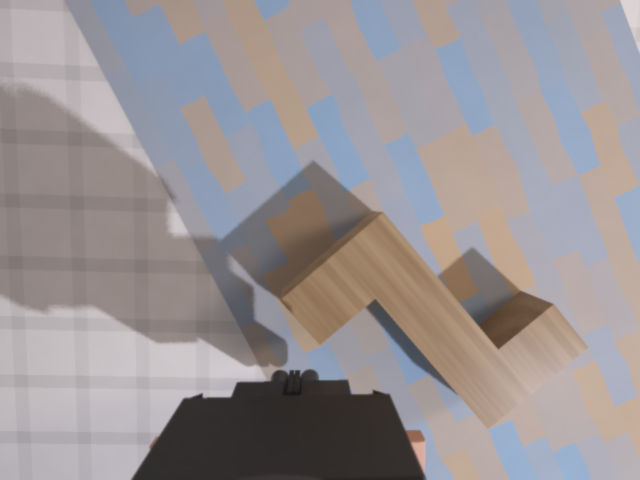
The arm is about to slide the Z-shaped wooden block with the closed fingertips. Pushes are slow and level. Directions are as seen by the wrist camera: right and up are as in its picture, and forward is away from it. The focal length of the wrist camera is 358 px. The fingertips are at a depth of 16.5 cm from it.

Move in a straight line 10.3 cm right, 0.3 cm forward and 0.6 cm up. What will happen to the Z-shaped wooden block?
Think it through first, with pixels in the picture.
The push goes from (295, 385) to (514, 370).
In the picture, it goes mostly right.
The center of mass is at (428, 315).
The push's line passes below the center of mass.
Pushing right, below the center of mass, turns it counterclockwise.
Answer: It slides, and turns counterclockwise by about 25° (seen from above).

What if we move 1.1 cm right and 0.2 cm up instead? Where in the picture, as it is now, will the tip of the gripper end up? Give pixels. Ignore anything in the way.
(320, 380)

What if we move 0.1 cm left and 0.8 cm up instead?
(293, 366)
